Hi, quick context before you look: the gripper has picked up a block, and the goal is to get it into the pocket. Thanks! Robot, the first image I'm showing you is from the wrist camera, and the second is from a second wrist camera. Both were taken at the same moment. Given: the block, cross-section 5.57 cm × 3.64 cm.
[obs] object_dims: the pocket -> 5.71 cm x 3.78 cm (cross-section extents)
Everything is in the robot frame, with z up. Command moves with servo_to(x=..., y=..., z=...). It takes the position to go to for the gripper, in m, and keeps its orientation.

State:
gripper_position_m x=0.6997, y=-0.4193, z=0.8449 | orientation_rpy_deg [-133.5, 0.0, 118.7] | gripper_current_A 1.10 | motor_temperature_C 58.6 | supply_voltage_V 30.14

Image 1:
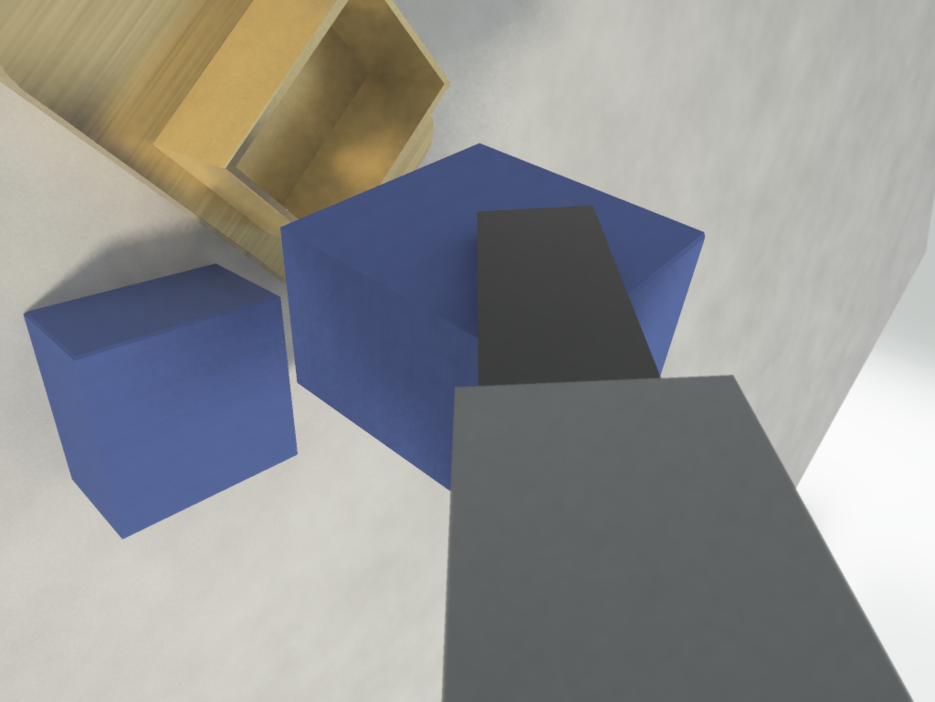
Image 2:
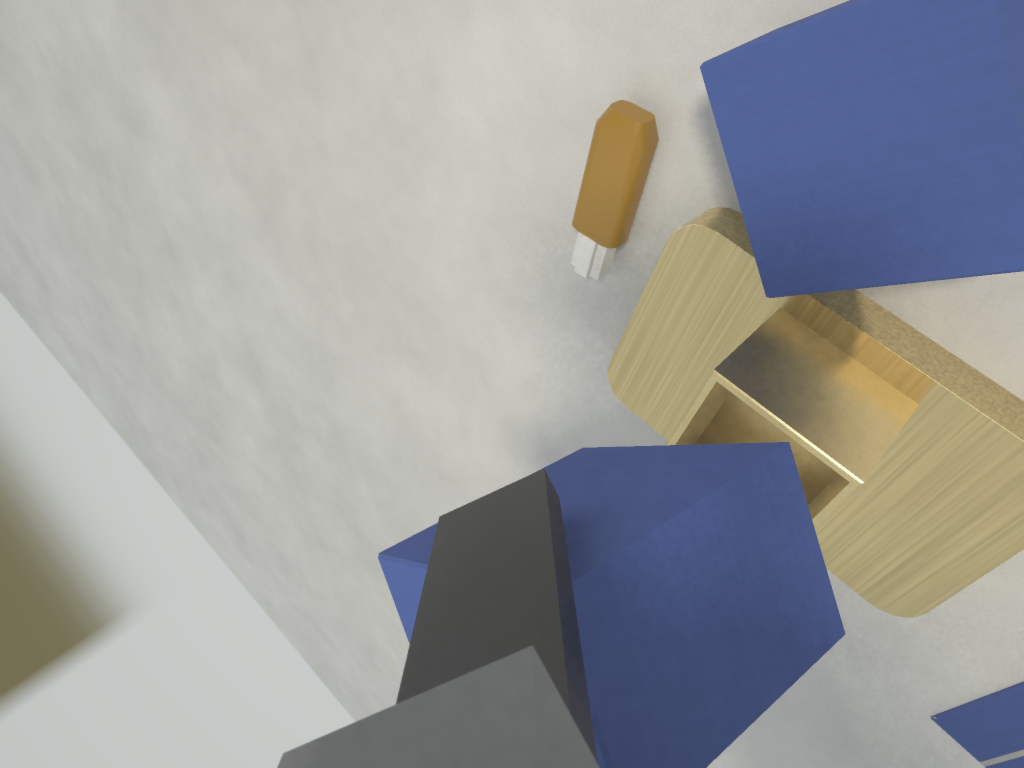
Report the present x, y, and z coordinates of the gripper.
x=0.6997, y=-0.4193, z=0.8449
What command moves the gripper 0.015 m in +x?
servo_to(x=0.7147, y=-0.4193, z=0.8449)
